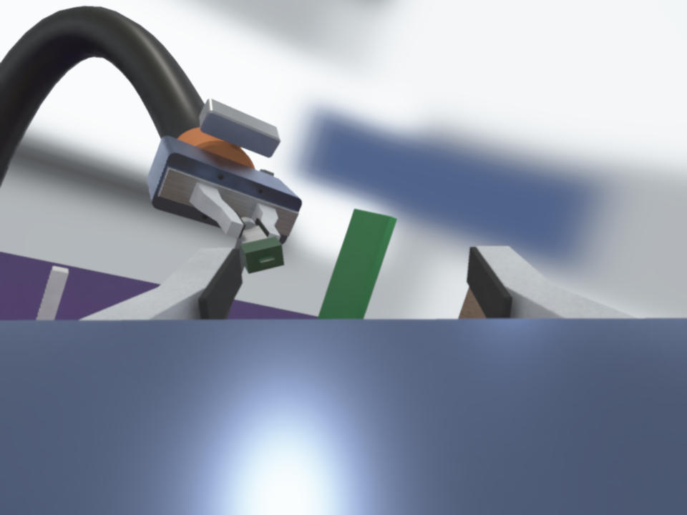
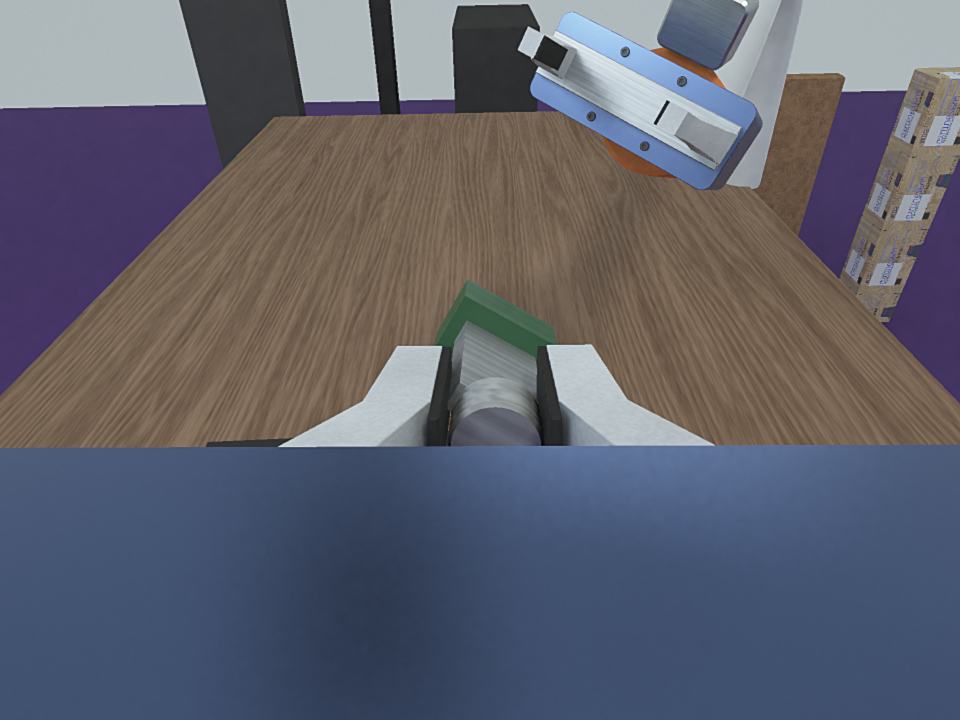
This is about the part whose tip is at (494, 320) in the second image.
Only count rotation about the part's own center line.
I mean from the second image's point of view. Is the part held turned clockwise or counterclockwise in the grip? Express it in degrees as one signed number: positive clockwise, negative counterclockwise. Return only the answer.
30
